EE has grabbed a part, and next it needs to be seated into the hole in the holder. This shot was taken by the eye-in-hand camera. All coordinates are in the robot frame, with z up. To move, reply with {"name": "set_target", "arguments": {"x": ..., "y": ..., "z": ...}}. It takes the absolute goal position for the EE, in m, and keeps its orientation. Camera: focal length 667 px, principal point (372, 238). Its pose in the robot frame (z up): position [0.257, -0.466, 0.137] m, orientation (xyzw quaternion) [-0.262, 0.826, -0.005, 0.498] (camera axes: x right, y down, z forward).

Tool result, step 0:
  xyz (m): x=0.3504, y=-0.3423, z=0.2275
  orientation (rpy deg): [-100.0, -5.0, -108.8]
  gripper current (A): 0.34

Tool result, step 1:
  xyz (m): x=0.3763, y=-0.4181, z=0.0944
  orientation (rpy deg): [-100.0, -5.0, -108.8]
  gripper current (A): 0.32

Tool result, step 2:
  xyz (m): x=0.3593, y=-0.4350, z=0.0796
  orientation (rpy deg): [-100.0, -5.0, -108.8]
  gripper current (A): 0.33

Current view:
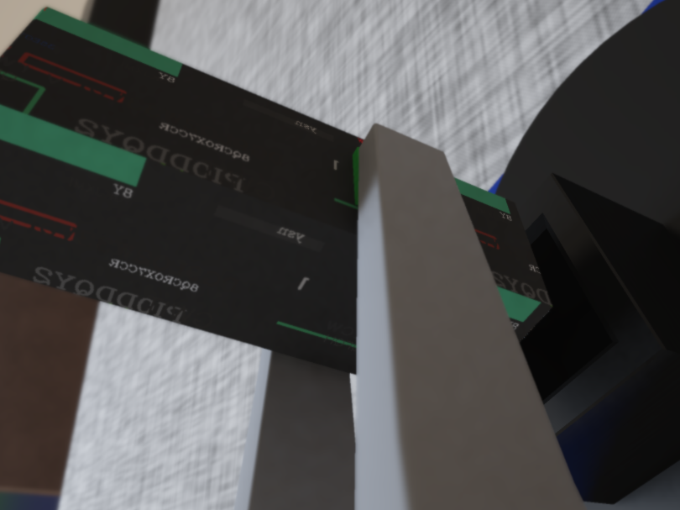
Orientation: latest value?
[-100.0, -5.0, -108.8]
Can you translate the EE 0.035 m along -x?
{"name": "set_target", "arguments": {"x": 0.3243, "y": -0.4350, "z": 0.0796}}
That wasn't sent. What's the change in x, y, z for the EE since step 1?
x=-0.0170, y=-0.0169, z=-0.0148
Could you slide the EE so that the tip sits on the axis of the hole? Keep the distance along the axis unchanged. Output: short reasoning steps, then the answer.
Now at x=0.3593, y=-0.4350, z=0.0796
Move by x=0.0031, y=0.0042, z=0.0000
x: 0.3593 + 0.0031 = 0.3624
y: -0.4350 + 0.0042 = -0.4308
z: 0.0796 + 0.0000 = 0.0796
=> {"name": "set_target", "arguments": {"x": 0.3624, "y": -0.4308, "z": 0.0796}}
